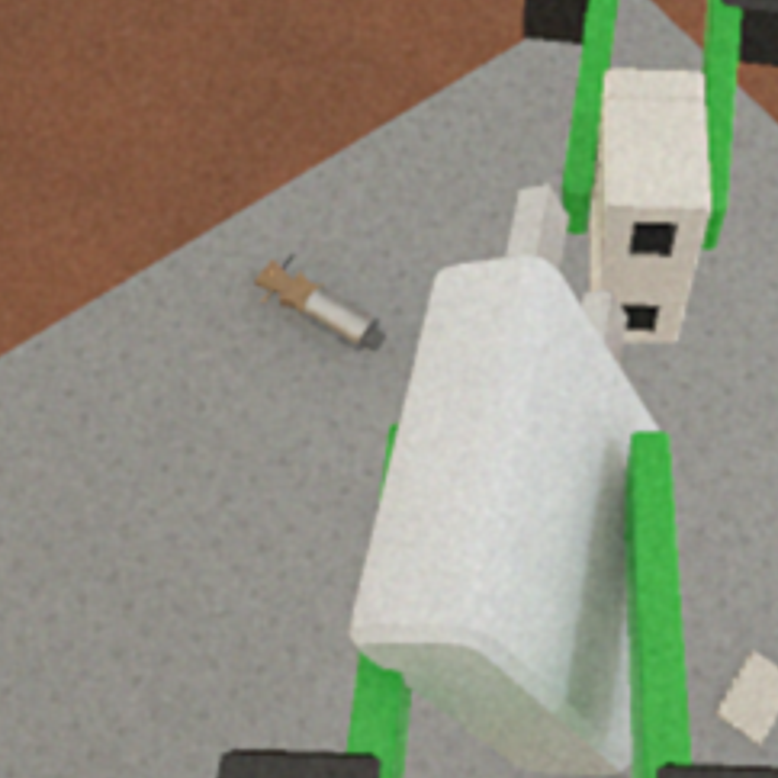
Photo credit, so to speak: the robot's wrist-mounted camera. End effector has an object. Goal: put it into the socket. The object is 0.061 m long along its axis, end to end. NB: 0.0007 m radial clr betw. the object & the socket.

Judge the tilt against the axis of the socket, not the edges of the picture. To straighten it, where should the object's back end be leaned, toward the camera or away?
It should be leaned away from the camera.
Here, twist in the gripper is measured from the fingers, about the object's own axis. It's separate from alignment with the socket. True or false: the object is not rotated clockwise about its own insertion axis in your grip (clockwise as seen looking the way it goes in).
True
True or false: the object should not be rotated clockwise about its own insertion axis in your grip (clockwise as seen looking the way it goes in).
False
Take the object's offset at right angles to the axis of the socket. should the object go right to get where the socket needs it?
yes
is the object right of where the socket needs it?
no
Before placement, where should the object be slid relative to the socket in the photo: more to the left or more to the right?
It should be slid more to the right.
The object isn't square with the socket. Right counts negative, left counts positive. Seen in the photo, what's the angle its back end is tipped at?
7°
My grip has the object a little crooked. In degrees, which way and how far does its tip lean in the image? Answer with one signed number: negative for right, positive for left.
-7°
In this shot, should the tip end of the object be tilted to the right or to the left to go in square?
It should be tilted to the left.
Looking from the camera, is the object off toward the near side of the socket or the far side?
Near side
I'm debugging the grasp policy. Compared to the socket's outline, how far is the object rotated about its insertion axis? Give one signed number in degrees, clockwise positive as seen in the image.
-25°
